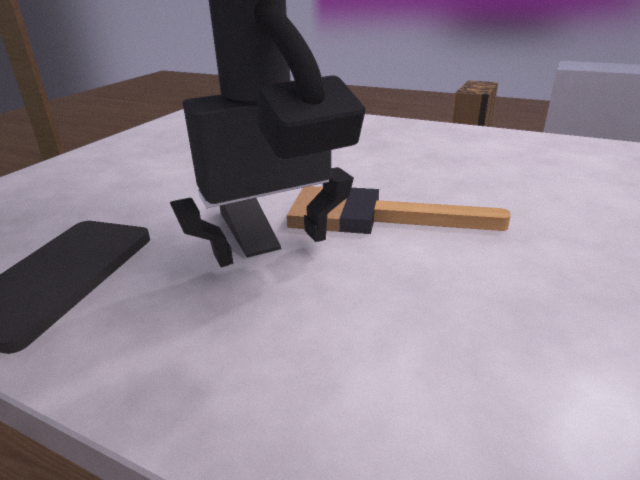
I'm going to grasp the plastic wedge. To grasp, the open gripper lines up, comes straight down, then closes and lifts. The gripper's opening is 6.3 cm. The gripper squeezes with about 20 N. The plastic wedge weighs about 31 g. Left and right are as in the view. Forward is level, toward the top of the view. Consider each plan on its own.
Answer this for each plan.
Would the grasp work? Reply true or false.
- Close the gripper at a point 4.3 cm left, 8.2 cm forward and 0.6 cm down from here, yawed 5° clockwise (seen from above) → true
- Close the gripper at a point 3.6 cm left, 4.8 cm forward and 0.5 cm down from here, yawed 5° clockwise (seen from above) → true
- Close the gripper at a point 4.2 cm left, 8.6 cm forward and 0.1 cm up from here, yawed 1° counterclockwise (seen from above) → true
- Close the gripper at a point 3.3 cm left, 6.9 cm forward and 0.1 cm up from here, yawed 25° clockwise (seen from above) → true
